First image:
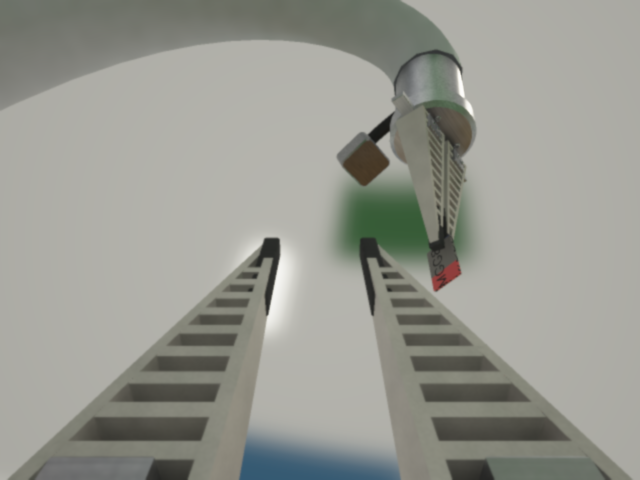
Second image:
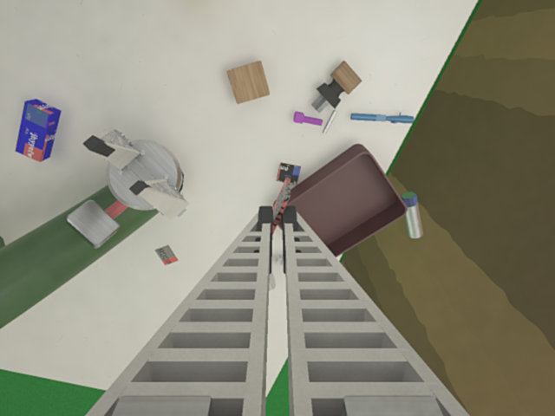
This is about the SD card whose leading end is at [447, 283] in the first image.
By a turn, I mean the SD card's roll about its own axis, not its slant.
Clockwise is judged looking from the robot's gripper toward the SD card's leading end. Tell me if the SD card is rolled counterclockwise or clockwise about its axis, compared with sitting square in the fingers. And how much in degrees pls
Clockwise, 22.2 degrees
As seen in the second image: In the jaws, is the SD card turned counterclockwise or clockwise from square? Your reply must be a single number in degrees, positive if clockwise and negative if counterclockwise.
22.2
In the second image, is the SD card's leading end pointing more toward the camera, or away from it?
Away
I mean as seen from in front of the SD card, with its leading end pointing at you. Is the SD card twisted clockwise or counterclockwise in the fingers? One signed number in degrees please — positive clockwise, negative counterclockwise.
-22.2
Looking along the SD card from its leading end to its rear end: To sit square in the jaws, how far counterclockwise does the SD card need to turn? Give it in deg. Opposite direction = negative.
-22.2
